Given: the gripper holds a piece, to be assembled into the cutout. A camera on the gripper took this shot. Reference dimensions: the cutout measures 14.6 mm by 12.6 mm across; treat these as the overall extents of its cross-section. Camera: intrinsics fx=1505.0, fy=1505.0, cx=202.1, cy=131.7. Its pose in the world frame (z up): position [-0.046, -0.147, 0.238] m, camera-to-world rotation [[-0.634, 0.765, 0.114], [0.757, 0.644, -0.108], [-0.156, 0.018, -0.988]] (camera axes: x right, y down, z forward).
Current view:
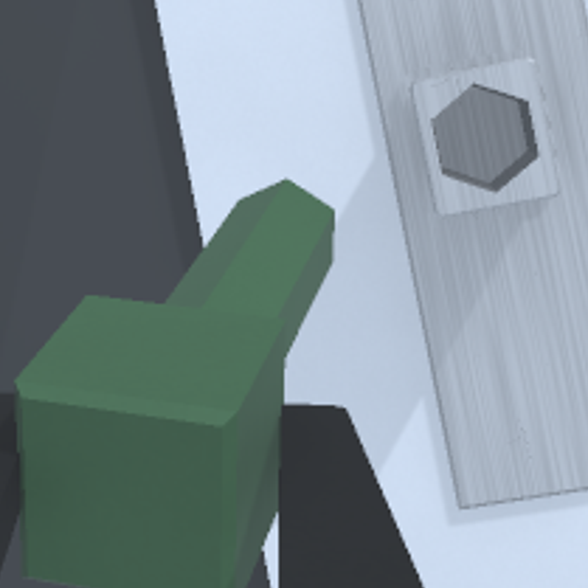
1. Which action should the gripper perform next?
Swing the piece's rear end 6.9 deg right and 16.5 deg up in the image, pivoting on its tip. Roll it 15.4 deg counterclockwise, as seen from its rear end. Shift the piece 24.7 mm right and 11.3 mm up in the image. Then slide it straight in.
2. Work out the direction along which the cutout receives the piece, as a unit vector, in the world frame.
[0.00, 0.00, -1.00]
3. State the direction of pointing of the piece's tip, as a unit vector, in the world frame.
[-0.29, -0.09, -0.95]
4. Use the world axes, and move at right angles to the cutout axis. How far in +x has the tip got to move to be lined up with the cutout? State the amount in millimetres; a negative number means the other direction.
-24.5
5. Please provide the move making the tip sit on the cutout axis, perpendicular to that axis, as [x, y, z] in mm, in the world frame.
[-24.5, 11.7, 0.0]
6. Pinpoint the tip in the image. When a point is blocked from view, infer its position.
(287, 228)
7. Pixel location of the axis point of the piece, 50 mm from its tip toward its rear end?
(174, 416)
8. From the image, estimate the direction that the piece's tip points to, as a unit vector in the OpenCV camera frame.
[0.27, -0.30, 0.92]
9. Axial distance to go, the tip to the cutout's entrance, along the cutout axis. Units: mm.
Hard to tell when looking along the axis: about 0 to 18 mm. A look from the side would help.
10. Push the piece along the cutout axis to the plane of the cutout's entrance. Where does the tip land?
(294, 222)
